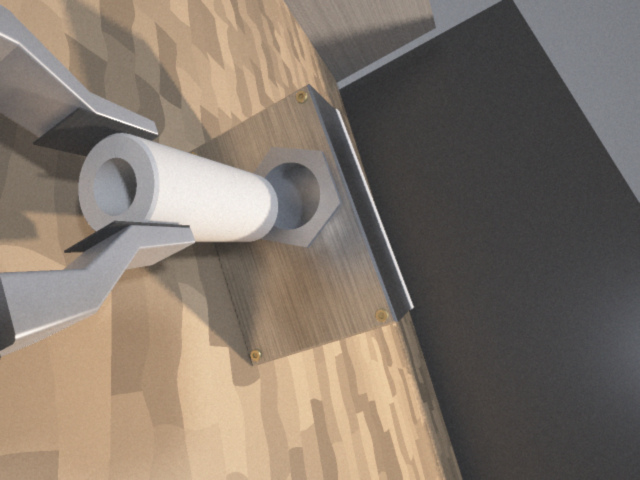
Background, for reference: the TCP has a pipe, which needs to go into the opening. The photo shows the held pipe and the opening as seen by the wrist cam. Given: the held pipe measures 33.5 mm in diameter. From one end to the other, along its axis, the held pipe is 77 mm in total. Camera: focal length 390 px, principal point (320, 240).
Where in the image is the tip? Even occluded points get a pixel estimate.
(247, 207)

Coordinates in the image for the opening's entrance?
(288, 196)

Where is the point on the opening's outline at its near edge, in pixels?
(319, 201)

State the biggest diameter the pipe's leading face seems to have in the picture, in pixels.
68 px

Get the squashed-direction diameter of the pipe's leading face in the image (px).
58 px

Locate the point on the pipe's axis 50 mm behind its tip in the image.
(176, 196)

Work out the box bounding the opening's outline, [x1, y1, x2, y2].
[259, 162, 320, 229]

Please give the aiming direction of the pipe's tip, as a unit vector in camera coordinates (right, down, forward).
[0.36, 0.01, 0.93]

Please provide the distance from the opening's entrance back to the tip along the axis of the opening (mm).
9.5 mm

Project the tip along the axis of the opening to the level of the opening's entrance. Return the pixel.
(257, 209)

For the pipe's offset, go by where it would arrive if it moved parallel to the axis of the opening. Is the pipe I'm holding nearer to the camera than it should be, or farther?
It's farther than it should be.

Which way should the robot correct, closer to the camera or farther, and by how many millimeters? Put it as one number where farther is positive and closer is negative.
-16.0 mm

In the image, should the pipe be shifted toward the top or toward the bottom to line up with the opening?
Toward the top

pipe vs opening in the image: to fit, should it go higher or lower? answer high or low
high
